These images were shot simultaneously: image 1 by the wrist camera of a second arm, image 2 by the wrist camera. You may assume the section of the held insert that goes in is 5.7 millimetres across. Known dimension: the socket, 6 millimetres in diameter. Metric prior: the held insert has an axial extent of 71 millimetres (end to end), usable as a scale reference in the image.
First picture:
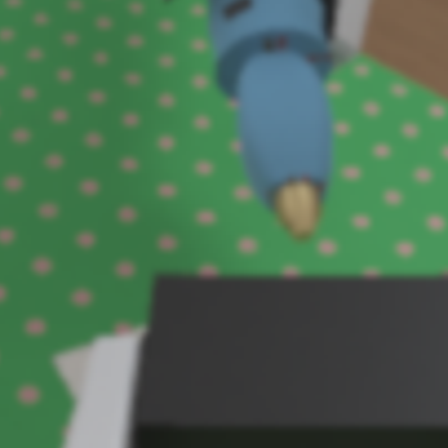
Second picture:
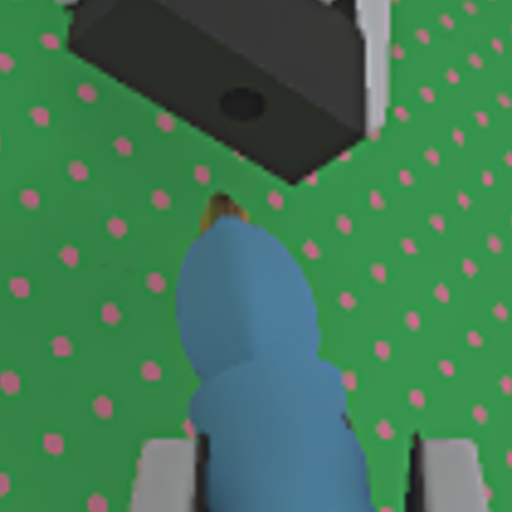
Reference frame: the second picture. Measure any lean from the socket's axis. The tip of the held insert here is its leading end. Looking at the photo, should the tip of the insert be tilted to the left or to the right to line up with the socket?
To the right.

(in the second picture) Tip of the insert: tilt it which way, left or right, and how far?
13° to the right

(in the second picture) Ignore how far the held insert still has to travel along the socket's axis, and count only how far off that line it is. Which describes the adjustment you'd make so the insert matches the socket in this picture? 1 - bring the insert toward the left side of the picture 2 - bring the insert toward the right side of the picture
2

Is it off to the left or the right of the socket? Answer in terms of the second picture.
left

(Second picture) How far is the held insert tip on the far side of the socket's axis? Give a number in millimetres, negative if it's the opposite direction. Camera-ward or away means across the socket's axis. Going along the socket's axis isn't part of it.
1.8

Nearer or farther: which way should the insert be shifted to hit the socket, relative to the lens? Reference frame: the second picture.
Nearer
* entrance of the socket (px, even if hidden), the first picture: x=296, y=309
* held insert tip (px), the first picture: x=303, y=236
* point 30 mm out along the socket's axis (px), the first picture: x=299, y=129
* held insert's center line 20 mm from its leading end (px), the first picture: x=281, y=112
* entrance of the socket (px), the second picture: x=242, y=104
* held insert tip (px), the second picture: x=218, y=199
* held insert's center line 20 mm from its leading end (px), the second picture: x=251, y=339
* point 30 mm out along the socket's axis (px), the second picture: x=233, y=306
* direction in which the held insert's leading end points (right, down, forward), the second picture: [-0.20, -0.71, 0.67]
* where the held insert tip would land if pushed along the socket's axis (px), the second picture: x=223, y=113
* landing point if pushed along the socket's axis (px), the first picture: x=301, y=324

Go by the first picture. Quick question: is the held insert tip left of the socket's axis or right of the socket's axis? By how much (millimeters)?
0.7 mm right

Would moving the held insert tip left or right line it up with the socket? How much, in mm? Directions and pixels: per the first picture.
0.7 mm left
